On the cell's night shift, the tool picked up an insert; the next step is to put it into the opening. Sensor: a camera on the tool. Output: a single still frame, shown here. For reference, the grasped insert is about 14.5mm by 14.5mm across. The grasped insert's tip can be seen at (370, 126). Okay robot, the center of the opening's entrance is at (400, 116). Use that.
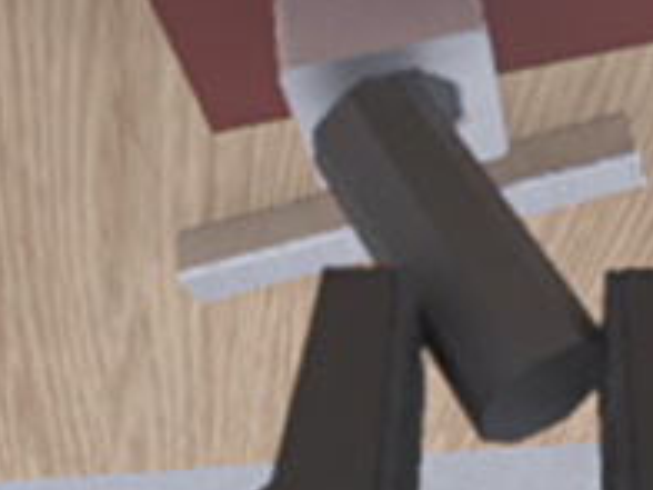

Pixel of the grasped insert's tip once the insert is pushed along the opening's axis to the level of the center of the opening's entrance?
(367, 108)
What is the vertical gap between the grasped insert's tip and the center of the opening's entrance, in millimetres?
2.8
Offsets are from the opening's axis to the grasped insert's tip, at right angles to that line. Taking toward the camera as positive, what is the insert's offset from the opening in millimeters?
2.3 mm
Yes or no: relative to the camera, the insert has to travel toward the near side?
No
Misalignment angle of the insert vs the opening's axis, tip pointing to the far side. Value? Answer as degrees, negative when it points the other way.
1
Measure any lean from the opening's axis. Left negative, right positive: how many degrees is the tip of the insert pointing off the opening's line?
-20°
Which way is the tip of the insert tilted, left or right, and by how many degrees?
Left, 20 degrees
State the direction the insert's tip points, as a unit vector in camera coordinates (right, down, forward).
[-0.48, -0.63, 0.61]
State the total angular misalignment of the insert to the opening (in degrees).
20
